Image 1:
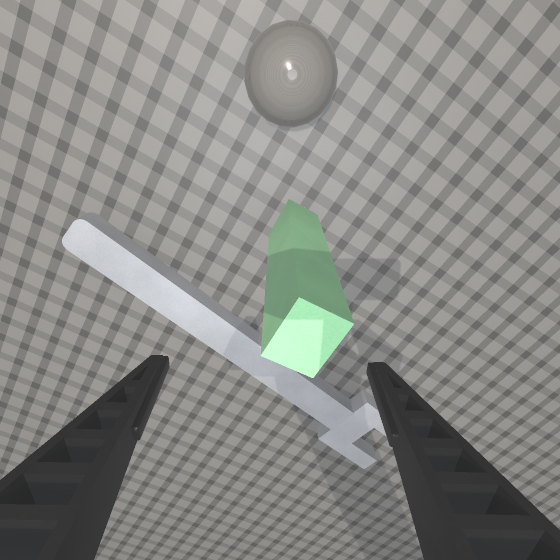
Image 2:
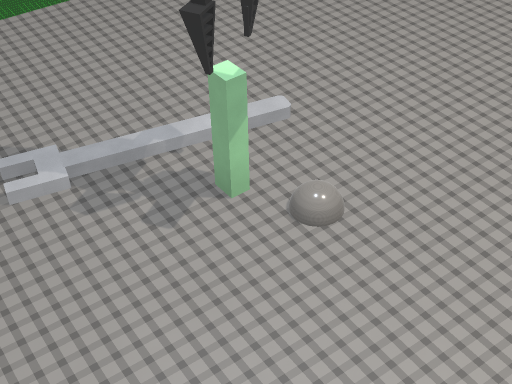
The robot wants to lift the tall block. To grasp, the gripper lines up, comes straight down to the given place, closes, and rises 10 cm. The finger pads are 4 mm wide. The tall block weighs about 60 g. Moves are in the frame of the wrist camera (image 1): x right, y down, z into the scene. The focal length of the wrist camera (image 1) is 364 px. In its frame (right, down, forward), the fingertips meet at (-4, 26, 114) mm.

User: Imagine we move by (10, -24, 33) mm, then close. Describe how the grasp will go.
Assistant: It's held firmly, and lifts cleanly.
